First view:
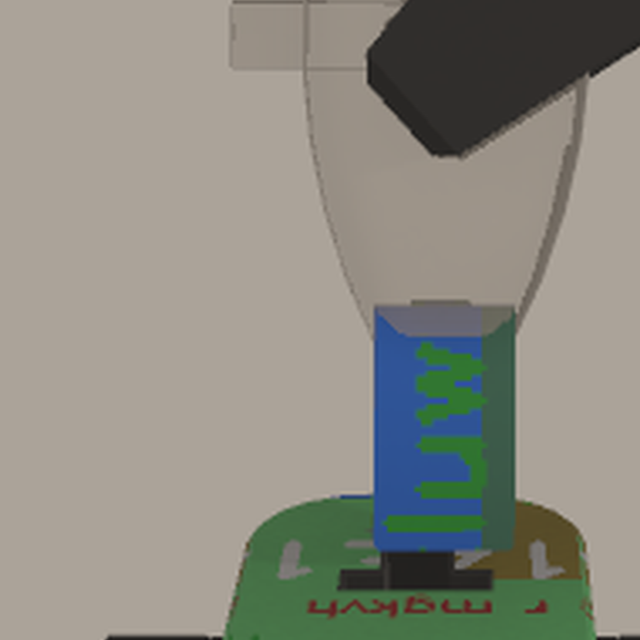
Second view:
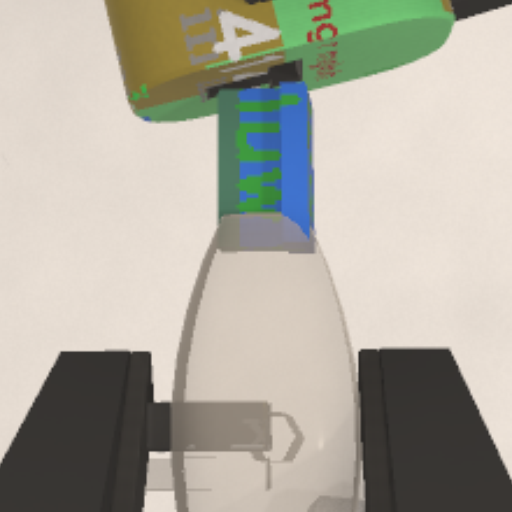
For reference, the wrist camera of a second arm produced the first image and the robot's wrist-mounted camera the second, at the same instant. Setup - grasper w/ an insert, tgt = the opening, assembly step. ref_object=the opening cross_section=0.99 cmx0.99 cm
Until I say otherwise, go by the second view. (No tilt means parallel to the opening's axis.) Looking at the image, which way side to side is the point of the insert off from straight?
Right
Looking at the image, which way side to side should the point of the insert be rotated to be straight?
Left
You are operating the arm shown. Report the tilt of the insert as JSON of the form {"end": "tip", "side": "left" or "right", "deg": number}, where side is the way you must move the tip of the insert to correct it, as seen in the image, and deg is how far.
{"end": "tip", "side": "left", "deg": 13.5}
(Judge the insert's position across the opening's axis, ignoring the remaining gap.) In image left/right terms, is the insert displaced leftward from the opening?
No
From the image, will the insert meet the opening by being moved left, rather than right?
Yes
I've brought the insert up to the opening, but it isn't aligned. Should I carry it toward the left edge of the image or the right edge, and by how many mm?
The left edge, 0.7 mm
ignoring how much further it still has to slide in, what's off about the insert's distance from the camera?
it's too close
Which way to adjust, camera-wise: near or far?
Far.
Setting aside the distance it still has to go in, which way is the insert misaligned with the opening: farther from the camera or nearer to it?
Nearer
